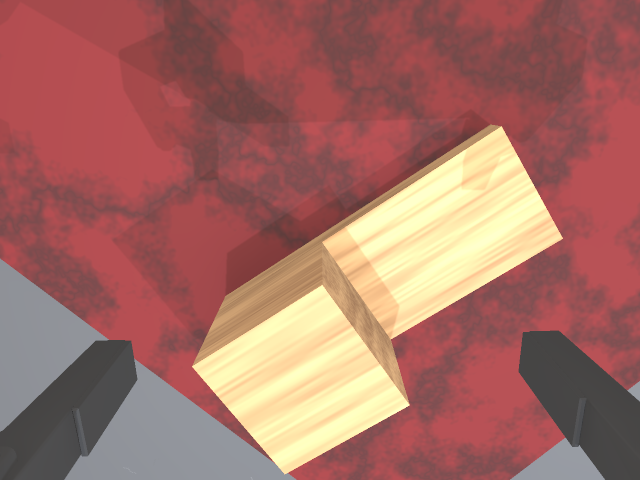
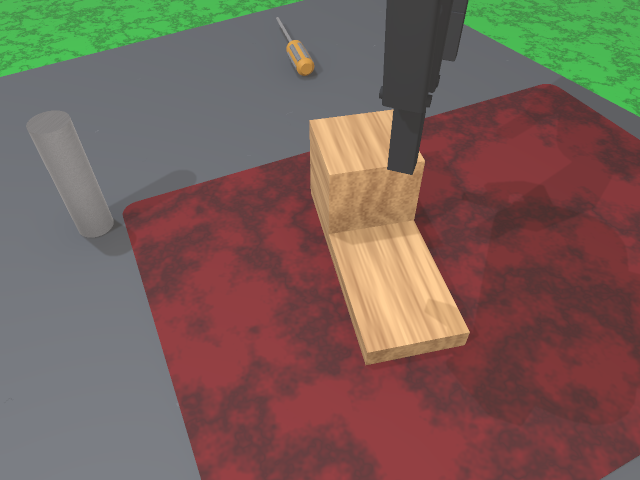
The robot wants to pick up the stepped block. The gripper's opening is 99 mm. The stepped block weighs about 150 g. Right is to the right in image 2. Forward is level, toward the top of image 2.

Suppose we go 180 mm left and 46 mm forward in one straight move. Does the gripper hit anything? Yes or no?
No
